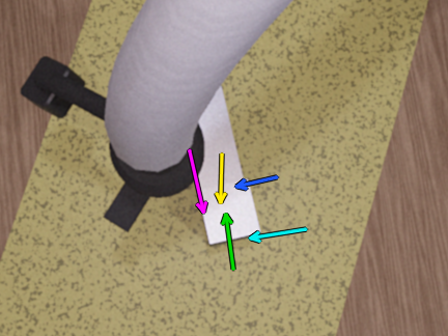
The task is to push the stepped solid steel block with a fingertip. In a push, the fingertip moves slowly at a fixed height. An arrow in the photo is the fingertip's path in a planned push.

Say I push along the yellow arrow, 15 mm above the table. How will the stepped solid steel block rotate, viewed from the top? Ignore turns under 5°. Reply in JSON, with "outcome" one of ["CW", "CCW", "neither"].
{"outcome": "neither"}
